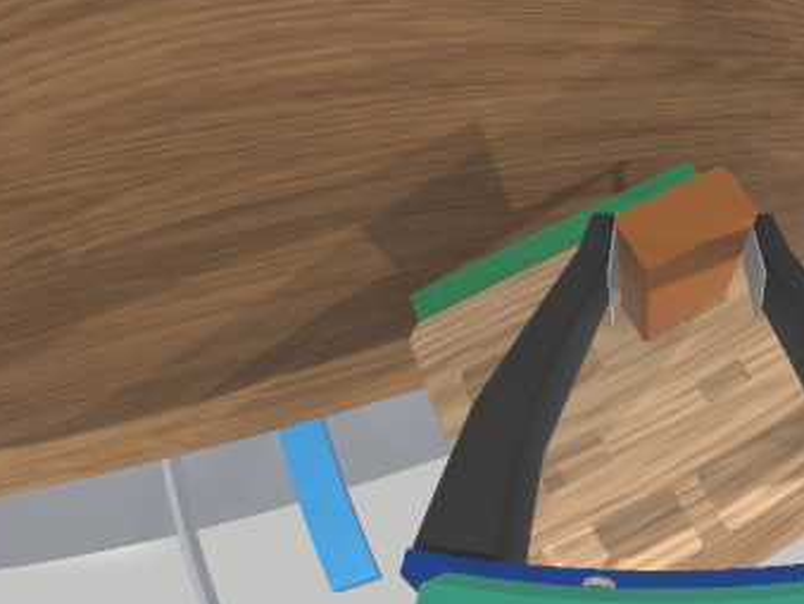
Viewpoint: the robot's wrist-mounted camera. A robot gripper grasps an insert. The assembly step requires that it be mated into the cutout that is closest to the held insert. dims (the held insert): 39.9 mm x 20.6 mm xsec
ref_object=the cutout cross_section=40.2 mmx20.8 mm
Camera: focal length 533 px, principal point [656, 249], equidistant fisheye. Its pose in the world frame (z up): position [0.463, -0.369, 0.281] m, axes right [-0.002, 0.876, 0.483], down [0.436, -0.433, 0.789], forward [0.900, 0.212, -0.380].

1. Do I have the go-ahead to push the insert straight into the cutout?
Yes. It's lined up and straight, so slide it straight in.
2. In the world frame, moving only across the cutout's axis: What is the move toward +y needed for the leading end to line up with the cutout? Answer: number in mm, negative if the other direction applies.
0.0
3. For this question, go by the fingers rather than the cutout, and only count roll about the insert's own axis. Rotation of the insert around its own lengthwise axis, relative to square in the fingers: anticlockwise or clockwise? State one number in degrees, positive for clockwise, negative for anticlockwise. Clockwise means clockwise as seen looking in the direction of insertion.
-31
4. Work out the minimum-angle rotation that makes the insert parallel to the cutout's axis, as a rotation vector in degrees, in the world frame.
[0, 0, 2]
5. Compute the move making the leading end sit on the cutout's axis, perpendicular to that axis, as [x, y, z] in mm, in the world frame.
[0.0, 0.0, 0.1]
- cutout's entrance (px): [674, 299]
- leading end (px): [673, 298]
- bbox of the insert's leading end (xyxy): [619, 257, 727, 342]
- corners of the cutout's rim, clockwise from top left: [619, 300], [702, 258], [727, 297], [643, 342]
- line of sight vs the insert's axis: 22 deg
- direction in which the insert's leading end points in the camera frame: [-0.03, 0.45, 0.89]
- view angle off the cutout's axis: 21 deg
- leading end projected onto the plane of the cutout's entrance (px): [673, 299]
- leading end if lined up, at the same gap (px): [674, 298]
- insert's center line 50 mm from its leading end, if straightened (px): [678, 244]
